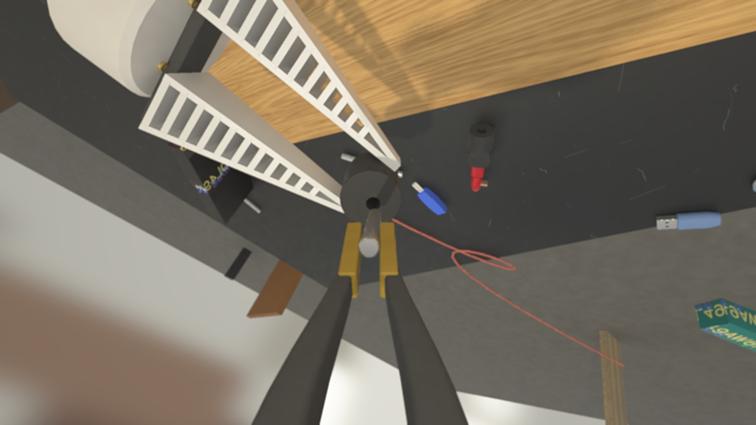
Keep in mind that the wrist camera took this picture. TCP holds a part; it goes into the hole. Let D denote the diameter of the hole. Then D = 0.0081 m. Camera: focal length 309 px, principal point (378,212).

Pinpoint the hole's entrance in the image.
(373,203)
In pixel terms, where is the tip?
(374,214)
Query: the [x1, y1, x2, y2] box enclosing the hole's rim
[365, 197, 380, 210]
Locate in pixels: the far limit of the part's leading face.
(374,219)
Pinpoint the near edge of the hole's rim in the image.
(373,197)
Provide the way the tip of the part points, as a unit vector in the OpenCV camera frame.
[0.02, -0.14, 0.99]
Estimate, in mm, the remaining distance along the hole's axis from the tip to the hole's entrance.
10.8 mm
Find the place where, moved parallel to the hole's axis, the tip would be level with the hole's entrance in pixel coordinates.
(375,205)
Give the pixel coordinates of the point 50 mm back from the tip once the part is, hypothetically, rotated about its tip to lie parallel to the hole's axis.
(373,278)
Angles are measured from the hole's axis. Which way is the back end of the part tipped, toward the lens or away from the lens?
Toward the lens
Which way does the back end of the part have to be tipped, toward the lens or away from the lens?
Away from the lens
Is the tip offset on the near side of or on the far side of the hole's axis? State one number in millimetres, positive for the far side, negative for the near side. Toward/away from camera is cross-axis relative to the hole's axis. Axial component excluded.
0.8
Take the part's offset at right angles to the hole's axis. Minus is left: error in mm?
1.1 mm
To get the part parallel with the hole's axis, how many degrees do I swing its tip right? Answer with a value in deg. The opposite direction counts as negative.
-1.4
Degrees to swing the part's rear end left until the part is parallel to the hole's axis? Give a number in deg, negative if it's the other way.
-1.4
